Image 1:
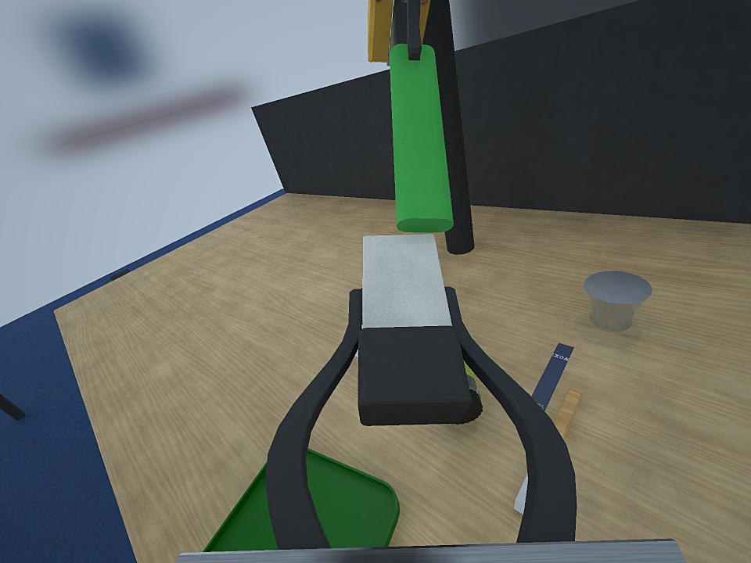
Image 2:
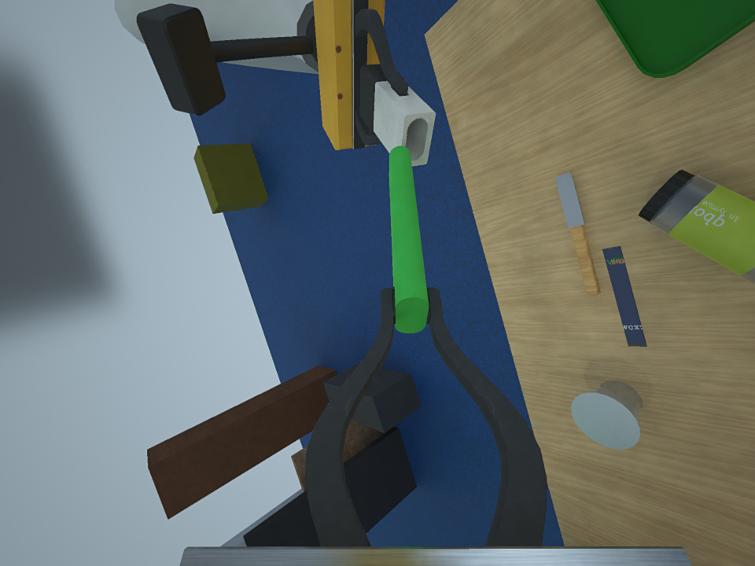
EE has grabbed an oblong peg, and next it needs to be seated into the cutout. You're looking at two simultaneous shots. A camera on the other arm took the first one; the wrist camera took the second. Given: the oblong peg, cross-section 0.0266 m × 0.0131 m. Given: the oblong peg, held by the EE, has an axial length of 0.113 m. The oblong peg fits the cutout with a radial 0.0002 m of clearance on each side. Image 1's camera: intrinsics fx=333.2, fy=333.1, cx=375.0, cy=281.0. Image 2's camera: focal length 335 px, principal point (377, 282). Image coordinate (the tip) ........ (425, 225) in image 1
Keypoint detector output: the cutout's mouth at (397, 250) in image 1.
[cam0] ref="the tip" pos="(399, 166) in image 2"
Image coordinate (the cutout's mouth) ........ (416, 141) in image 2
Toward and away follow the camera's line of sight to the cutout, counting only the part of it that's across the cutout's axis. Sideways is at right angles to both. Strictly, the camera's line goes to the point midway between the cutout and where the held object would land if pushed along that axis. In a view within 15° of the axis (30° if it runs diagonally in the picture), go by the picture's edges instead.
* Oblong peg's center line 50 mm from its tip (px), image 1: (418, 140)
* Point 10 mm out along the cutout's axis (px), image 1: (396, 236)
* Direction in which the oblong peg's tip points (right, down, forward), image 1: [0.02, 0.94, -0.34]
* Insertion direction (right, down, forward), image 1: [0.02, 0.77, -0.64]
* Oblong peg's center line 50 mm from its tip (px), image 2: (403, 217)
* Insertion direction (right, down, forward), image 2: [-0.34, -0.73, 0.59]
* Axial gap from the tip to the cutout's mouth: 4 mm
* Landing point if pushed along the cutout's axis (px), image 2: (397, 162)
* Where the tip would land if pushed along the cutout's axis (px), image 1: (426, 231)
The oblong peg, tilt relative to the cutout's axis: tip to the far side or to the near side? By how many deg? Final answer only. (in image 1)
Far side, 19°
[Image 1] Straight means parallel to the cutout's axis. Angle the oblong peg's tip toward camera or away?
toward
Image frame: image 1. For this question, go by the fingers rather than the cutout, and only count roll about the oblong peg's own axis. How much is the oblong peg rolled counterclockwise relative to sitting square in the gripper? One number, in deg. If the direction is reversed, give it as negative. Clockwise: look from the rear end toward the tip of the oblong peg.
0
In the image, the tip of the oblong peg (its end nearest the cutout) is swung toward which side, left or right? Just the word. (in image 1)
left
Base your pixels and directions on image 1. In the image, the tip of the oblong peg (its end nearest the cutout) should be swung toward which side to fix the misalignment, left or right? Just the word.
right
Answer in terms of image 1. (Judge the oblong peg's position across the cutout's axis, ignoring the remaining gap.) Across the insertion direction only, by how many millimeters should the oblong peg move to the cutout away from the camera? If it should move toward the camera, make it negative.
+9 mm
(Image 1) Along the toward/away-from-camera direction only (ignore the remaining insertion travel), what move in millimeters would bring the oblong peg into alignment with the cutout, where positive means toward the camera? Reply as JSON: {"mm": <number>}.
{"mm": -9}
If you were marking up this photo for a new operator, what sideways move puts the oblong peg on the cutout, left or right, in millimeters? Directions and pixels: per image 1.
Left, 14 mm
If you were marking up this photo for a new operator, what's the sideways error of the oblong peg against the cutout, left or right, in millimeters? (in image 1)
Right, 14 mm
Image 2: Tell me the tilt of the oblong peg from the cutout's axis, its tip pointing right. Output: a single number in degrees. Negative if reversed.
15
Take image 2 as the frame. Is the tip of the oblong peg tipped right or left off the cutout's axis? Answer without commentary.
Right
